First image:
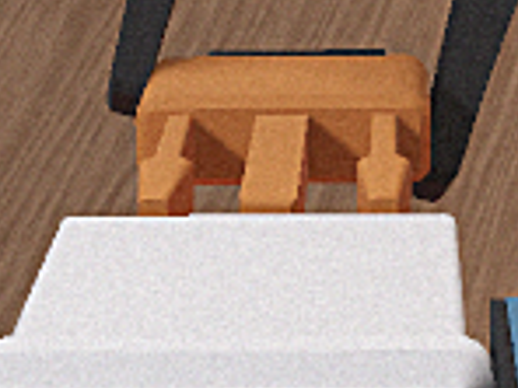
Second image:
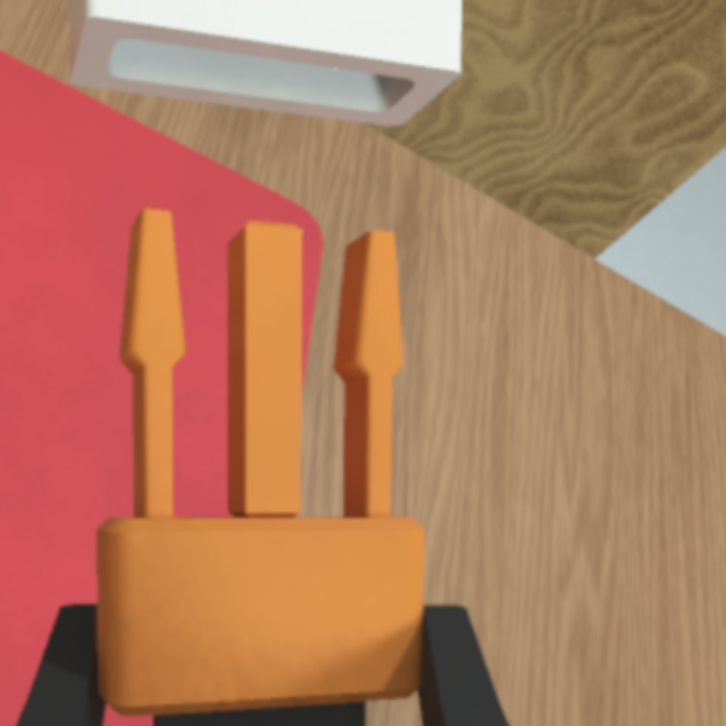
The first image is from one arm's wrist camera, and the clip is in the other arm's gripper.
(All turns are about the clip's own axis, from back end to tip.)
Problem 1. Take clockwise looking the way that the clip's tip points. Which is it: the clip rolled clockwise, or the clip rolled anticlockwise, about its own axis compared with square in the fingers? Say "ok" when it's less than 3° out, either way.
clockwise

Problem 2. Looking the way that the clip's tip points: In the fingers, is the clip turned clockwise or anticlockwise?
clockwise

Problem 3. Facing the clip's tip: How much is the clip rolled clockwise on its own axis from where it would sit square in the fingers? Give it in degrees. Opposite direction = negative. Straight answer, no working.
-17
